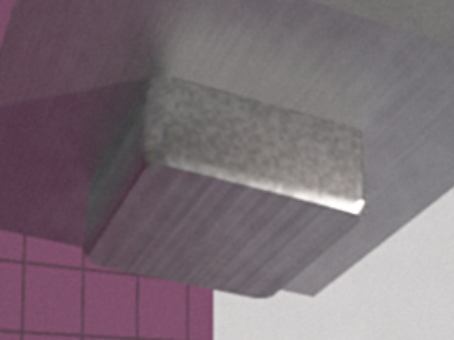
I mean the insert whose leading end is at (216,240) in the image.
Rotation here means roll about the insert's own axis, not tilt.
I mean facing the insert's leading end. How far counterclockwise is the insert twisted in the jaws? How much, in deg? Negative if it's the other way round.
-17
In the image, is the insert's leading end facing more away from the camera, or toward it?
toward
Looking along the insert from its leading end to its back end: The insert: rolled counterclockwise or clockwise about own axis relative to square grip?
clockwise
